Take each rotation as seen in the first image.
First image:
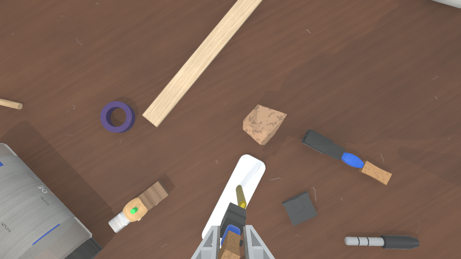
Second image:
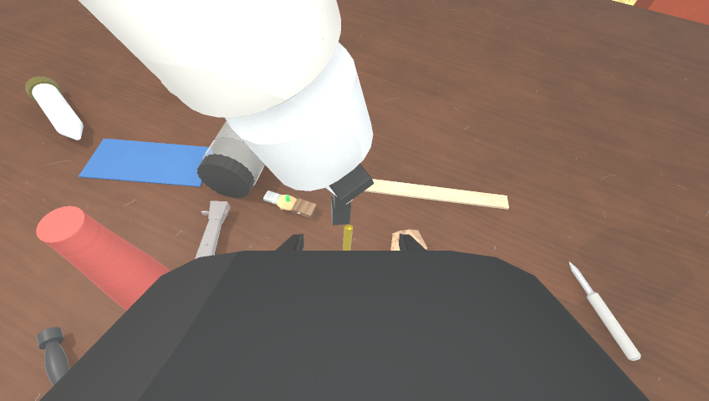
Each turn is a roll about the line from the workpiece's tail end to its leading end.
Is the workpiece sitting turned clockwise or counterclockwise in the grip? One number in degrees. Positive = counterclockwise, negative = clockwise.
-25

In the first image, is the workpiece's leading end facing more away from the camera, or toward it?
Away

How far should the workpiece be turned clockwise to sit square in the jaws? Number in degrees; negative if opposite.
-25
